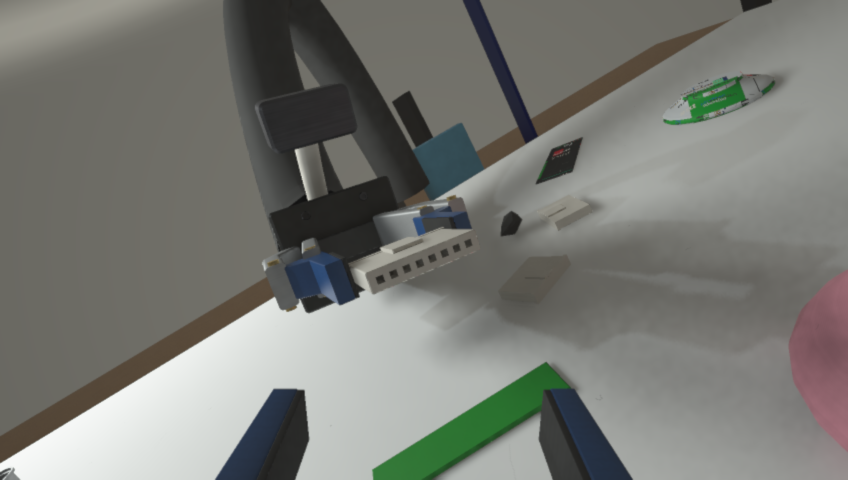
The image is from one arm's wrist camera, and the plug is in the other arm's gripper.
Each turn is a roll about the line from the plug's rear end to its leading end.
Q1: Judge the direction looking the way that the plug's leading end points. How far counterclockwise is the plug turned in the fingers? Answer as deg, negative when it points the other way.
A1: 0
